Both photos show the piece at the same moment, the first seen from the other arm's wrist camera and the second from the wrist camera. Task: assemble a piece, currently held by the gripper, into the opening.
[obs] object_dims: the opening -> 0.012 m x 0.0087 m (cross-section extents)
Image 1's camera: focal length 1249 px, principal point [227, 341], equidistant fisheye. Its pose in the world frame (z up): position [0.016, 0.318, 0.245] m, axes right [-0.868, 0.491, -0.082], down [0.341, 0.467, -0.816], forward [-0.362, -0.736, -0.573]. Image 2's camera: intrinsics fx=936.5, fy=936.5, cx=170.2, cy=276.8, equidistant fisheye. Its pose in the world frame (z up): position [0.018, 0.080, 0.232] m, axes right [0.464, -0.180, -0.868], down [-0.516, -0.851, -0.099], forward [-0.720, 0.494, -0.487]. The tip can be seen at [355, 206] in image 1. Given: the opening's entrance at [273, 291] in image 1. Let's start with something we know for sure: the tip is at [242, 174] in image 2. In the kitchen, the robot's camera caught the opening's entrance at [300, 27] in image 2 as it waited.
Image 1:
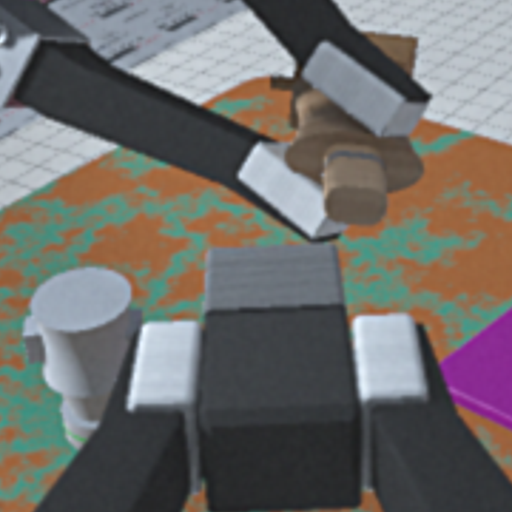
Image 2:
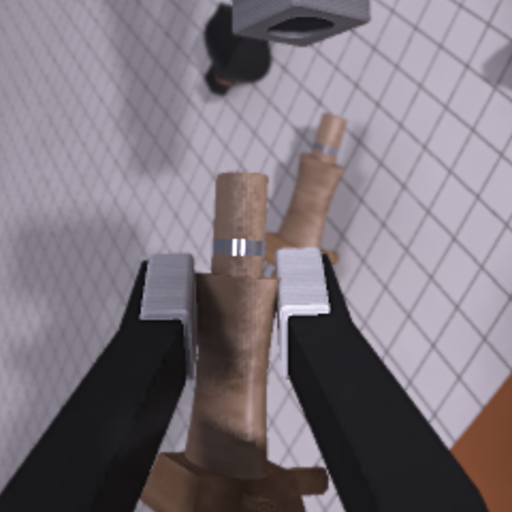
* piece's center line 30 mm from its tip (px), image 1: [353, 135]
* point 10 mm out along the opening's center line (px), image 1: [272, 260]
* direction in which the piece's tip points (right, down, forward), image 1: [-0.08, 0.53, -0.85]
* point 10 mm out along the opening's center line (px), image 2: [301, 86]
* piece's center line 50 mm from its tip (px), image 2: [225, 464]
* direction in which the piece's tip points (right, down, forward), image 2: [0.06, -1.00, -0.02]
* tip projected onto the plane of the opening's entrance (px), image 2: [241, 45]
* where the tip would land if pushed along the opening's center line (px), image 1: [368, 271]
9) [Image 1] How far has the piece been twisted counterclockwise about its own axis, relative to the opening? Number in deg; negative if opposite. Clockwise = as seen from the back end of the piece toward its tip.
+8
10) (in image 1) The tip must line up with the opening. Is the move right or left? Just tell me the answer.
left
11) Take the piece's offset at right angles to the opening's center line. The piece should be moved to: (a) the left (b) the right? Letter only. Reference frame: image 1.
a
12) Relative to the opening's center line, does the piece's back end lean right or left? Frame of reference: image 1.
right
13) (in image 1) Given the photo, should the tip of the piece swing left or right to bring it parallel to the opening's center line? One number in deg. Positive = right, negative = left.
+4
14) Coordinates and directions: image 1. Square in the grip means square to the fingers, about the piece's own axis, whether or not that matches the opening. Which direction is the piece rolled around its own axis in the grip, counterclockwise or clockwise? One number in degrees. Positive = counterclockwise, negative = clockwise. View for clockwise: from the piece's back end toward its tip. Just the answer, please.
-26
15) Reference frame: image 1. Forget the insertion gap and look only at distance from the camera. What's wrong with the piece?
Too close to the camera.
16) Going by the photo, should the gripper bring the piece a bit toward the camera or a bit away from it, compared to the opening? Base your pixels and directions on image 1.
A bit away from the camera, 1.4 mm.
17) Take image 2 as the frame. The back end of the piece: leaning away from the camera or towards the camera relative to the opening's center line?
away
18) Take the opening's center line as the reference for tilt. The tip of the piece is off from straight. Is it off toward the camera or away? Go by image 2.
toward
